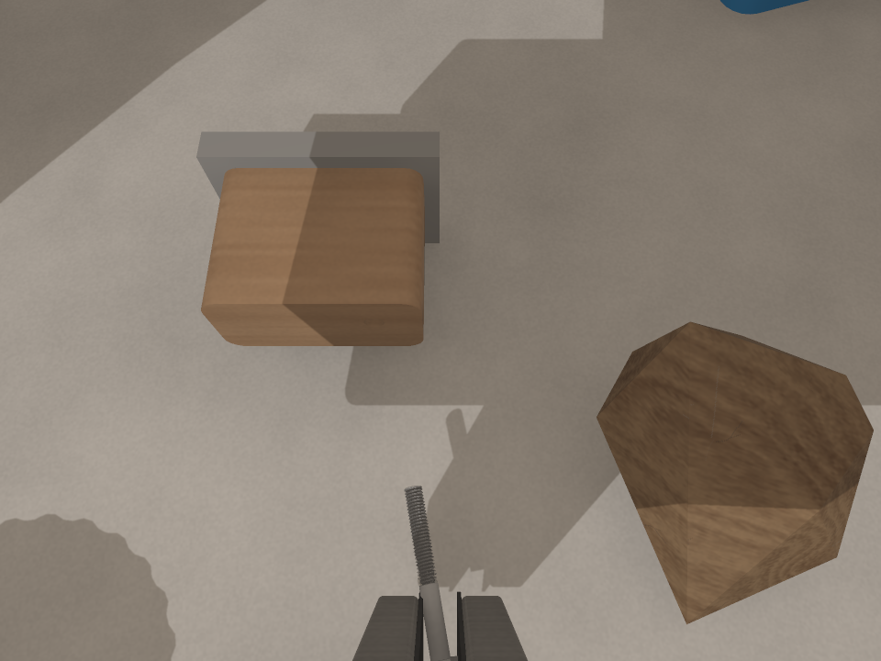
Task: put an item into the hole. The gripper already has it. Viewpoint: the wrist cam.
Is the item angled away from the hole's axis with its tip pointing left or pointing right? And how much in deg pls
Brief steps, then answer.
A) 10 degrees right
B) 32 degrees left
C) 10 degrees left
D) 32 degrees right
Tip at [413, 487]
20 mm back along its center line: [435, 624]
If it were straight, that would be at [410, 627]
The difference has a component of 24.0 px right
At about 6.83 px/mm, that's 24.0 / 6.83 = 3.5 mm
Its tail end leans asin(3.5 / 20) = 10° that way, so its tip points left
=> C

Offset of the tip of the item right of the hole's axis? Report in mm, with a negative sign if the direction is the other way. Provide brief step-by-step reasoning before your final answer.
Tip at [413, 487], hole at [374, 322]
Gap along the axis ≈ 27.7 mm
Pushed straight in, it lands at [415, 328]
Its miss has a component of 42.0 px right
Scale that way ≈ 5.7 px/mm
Offset = 42.0 / 5.7 = 7.4 mm
=> 7.4

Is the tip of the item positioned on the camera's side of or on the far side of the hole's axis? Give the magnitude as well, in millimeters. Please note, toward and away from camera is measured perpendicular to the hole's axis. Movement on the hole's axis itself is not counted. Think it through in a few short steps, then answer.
Tip at [413, 487], hole at [374, 322]
Gap along the axis ≈ 27.7 mm
Pushed straight in, it lands at [415, 328]
Its miss has a component of 5.0 px away from the camera
Scale that way ≈ 2.29 px/mm
Offset = 5.0 / 2.29 = 2.2 mm
=> far side, 2.2 mm

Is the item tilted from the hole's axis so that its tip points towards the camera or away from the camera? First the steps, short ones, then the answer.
If it were straight, the item would be seen about 81° from end-on
It's seen about 79° from end-on
Its tail end leans 81 - 79 = 2° towards the camera, so its tip points away from the camera
=> away
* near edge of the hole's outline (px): [373, 318]
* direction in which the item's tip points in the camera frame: [-0.18, -0.89, 0.42]
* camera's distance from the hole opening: 10.6 cm
